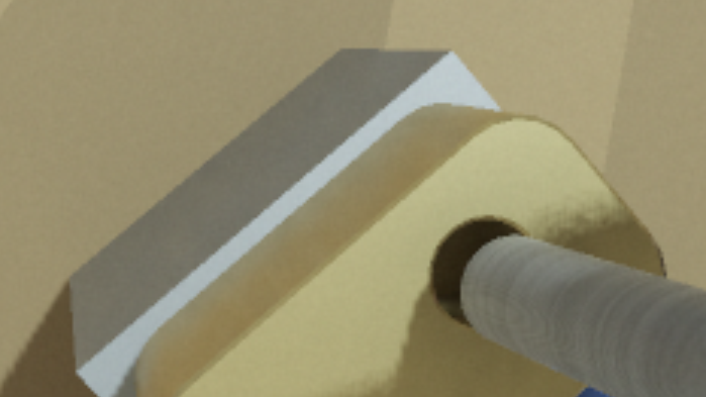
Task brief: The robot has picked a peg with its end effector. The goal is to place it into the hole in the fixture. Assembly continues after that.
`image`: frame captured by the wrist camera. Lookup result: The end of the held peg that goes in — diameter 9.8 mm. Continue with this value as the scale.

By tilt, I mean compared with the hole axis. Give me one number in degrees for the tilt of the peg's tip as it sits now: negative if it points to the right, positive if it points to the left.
+6°

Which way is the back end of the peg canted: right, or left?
It's canted right.

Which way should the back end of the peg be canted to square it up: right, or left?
It should be canted left.
